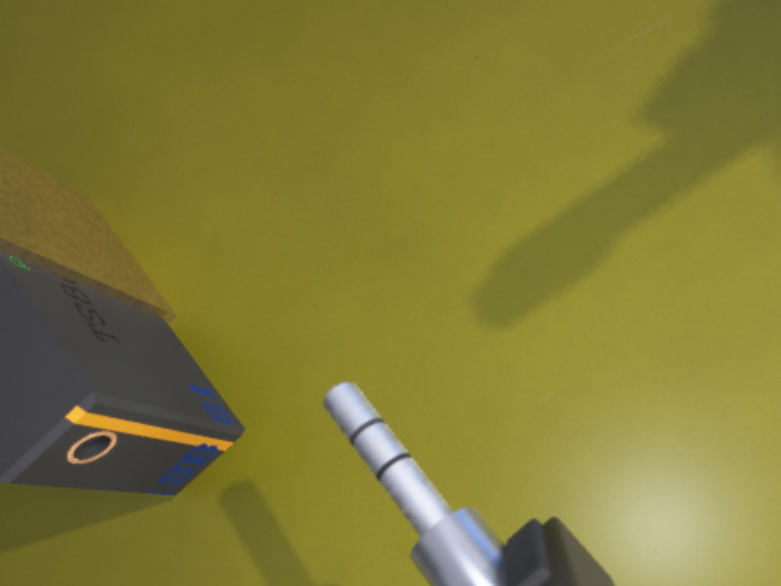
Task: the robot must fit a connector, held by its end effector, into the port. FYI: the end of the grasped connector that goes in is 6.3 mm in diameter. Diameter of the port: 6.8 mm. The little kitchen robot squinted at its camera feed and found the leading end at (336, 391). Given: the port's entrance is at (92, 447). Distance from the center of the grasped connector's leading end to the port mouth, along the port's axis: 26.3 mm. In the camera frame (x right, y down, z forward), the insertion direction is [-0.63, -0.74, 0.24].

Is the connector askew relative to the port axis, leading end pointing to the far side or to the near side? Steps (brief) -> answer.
If it were straight, the connector would be seen about 66° from end-on
It's seen about 61° from end-on
Its back end leans 66 - 61 = 5° to the near side, so its leading end points to the far side
=> Far side
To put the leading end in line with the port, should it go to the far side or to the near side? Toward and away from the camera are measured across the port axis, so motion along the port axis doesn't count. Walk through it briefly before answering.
Leading end at (336, 391), port at (92, 447)
Gap along the axis ≈ 26.3 mm
Pushed straight in, it lands at (248, 280)
Its miss has a component of 64.1 px to the near side
Scale that way ≈ 3.1 px/mm
Offset = 64.1 / 3.1 = 20.7 mm
=> Far side
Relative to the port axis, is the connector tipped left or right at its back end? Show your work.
Leading end at (336, 391)
30 mm back along its center line: (443, 533)
If it were straight, that would be at (449, 533)
The difference has a component of 6.8 px left
At about 6.56 px/mm, that's 6.8 / 6.56 = 1.0 mm
Its back end leans asin(1.0 / 30) = 2° that way, so its leading end points right
=> Left
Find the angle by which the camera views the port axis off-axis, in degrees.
61
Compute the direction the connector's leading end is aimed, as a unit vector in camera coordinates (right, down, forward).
[-0.61, -0.72, 0.33]
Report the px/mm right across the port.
6.0
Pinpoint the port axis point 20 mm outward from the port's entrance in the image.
(149, 532)
